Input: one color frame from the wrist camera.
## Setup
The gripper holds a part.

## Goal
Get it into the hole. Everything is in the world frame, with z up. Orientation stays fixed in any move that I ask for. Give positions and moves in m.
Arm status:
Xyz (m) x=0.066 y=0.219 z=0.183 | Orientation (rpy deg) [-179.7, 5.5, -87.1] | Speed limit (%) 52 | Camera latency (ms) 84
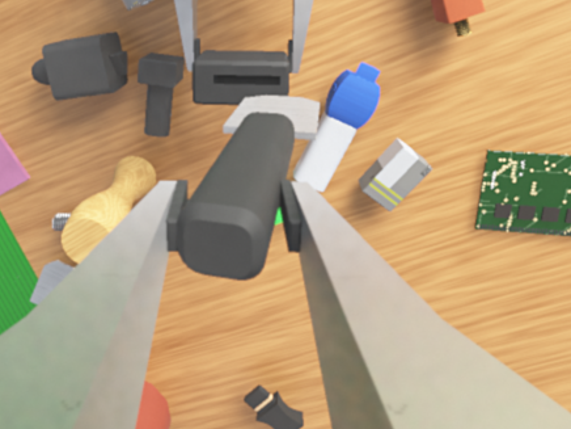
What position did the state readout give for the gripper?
x=0.066 y=0.219 z=0.183
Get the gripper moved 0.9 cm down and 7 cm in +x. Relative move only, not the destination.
x=0.070 y=0.000 z=-0.009
